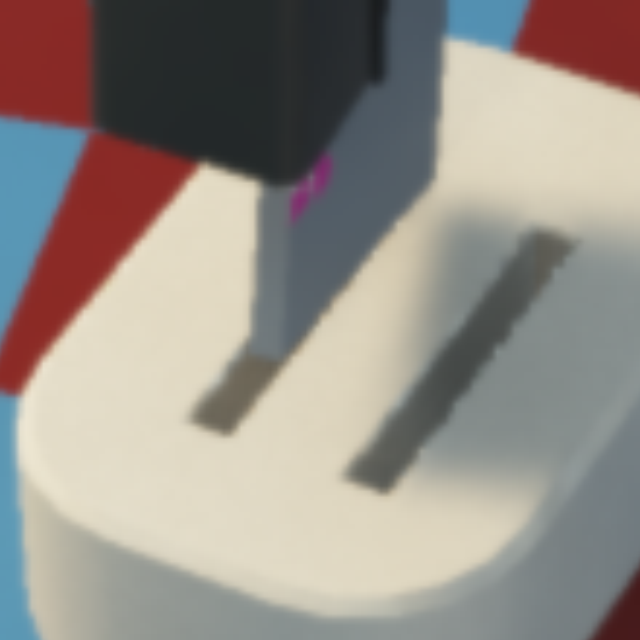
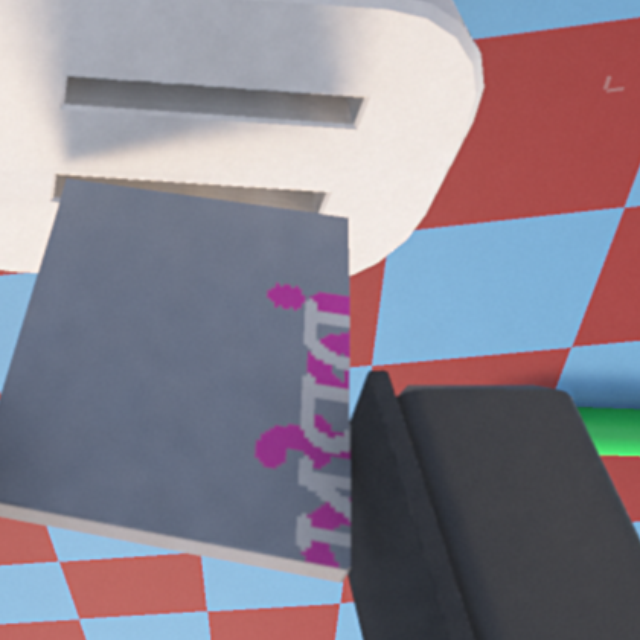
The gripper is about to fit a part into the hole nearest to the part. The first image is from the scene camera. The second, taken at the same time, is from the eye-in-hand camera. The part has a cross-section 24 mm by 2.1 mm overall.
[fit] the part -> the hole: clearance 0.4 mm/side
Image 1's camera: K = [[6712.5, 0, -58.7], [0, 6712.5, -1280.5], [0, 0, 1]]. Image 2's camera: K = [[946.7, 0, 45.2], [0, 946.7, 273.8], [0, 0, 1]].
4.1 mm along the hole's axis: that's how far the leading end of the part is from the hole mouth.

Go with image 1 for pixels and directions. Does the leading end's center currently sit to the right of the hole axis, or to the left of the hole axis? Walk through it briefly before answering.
Leading end at x=344, y=266, hole at x=307, y=300
Gap along the axis ≈ 4.1 mm
Pushed straight in, it lands at x=346, y=317
Its miss has a component of 38.1 px to the right
Scale that way ≈ 16.44 px/mm
Offset = 38.1 / 16.44 = 2.3 mm
So: Right
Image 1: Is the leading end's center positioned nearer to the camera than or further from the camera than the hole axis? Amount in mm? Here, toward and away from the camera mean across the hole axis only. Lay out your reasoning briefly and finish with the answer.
Image 1: leading end at x=344, y=266, hole at x=307, y=300
Image 2: leading end at x=203, y=205, hole at x=189, y=196
Let g be the gap along the axis, d the offset away from image 1's camera, and s the offset to the right in image 1
s ≈ 2.3 mm
In image 1 it looks 1.9 mm out along the axis: 0.75 g + 0.66 d = 1.9
In image 2 it looks 1.1 mm across the axis (right is positive): -0.97 d - 0.23 s = 1.1
Solving: g = 4.0 mm, d = -1.7 mm
So: Nearer, 1.7 mm
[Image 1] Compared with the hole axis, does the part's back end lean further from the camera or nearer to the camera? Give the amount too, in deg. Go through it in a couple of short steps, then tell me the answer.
If it were straight, the part would be seen about 49° from end-on
It's seen about 59° from end-on
Its back end leans 59 - 49 = 10° further from the camera, so its leading end points nearer to the camera
So: Further, 10 degrees
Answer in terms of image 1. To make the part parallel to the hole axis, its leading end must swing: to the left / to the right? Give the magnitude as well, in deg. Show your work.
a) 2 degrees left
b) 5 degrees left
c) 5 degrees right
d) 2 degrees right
Leading end at x=344, y=266
10 mm back along its center line: x=353, y=119
If it were straight, that would be at x=339, y=137
The difference has a component of 15.3 px to the right
At about 16.71 px/mm, that's 15.3 / 16.71 = 0.9 mm
Its back end leans asin(0.9 / 10) = 5° that way, so its leading end points to the left
So: c
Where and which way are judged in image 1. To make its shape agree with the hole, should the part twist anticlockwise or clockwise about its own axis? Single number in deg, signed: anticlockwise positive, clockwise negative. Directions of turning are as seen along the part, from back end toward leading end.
-5
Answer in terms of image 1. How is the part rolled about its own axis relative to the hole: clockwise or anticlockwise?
Anticlockwise
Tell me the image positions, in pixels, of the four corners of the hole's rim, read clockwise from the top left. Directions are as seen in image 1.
x=382, y=173, x=422, y=186, x=230, y=434, x=188, y=418
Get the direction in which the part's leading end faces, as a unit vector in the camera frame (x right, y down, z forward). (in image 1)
[-0.04, 0.95, 0.31]
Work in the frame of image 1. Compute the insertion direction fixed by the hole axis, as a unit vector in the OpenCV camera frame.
[0.06, 0.88, 0.47]
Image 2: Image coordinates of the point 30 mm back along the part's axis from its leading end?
x=157, y=512
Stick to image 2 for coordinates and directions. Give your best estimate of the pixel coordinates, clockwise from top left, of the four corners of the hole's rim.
x=55, y=176, x=327, y=194, x=318, y=216, x=53, y=199
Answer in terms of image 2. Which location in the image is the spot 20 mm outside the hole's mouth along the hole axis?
x=214, y=373
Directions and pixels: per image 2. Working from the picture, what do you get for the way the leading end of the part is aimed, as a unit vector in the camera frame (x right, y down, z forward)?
[0.21, -0.71, 0.67]
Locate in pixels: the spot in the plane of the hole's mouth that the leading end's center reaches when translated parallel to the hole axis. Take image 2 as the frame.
x=198, y=173
